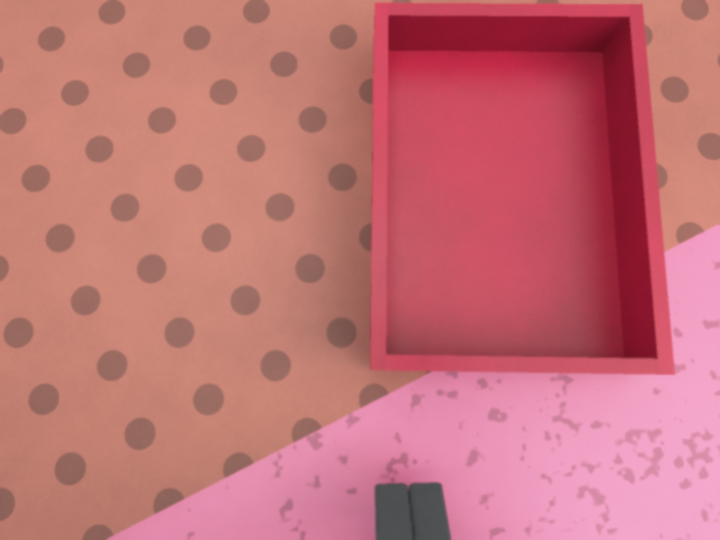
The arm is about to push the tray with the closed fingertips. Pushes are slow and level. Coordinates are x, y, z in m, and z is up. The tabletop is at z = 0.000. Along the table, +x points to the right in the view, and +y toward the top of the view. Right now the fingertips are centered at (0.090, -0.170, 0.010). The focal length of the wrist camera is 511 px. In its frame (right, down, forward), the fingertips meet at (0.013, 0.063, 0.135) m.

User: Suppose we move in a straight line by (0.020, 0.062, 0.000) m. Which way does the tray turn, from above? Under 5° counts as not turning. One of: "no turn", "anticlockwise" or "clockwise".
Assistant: no turn

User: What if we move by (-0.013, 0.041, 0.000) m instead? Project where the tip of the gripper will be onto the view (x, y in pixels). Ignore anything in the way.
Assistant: (357, 352)

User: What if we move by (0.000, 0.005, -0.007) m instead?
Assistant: (405, 479)
